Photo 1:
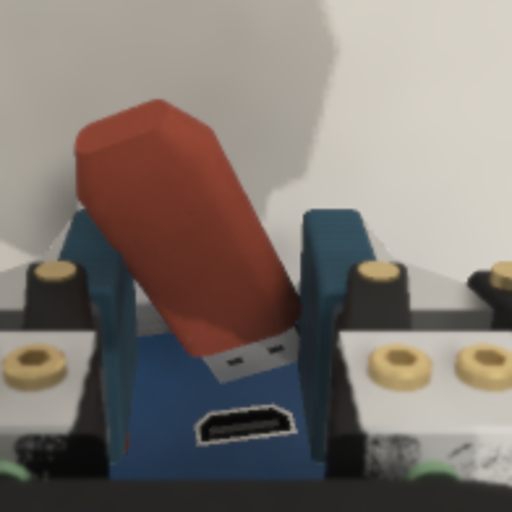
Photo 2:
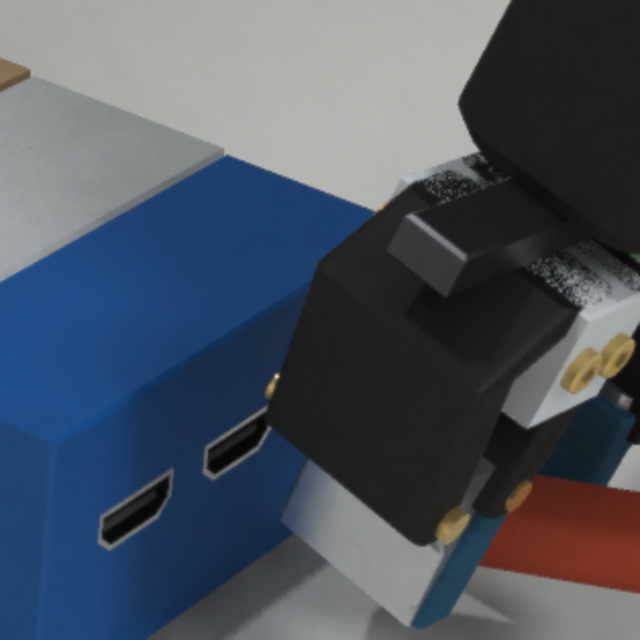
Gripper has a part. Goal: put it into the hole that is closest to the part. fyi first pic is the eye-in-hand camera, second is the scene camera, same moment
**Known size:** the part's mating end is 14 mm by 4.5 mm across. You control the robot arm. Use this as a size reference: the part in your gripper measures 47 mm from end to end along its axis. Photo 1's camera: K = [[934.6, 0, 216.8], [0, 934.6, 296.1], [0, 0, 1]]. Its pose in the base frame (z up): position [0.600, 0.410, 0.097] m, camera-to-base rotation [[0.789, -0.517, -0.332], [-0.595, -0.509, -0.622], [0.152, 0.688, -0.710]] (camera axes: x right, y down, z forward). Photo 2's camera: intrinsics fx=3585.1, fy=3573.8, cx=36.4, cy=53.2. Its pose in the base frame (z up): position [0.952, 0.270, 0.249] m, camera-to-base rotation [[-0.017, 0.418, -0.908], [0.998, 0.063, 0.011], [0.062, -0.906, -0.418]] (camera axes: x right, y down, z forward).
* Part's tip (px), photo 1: (264, 359)
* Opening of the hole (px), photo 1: (244, 423)
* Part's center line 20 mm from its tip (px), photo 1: (212, 276)
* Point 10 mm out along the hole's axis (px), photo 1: (244, 383)
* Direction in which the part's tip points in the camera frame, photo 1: [0.37, 0.60, 0.71]
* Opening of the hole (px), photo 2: (237, 444)
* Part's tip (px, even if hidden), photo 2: (328, 489)
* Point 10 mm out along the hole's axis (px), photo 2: (300, 471)
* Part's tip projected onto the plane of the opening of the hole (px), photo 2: (226, 445)
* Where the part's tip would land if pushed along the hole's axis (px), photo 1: (261, 426)
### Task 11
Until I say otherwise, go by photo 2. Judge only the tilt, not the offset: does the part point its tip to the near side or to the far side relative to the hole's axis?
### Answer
Near side
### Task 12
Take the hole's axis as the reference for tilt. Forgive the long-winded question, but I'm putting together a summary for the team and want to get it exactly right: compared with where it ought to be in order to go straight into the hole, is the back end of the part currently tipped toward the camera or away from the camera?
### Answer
Away
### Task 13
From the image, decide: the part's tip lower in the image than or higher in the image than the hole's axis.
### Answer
Lower
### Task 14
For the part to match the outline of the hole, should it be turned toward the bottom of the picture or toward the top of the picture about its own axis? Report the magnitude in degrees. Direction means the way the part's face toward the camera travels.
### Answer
6° down
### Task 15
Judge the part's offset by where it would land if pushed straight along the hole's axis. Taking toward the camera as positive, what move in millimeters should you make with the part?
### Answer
-3 mm
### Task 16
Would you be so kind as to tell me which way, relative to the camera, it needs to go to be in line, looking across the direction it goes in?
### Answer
Away from the camera
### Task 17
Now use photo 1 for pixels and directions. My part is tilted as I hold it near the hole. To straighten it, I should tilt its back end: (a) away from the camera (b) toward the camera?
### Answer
a
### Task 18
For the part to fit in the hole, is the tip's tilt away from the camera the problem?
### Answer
Yes
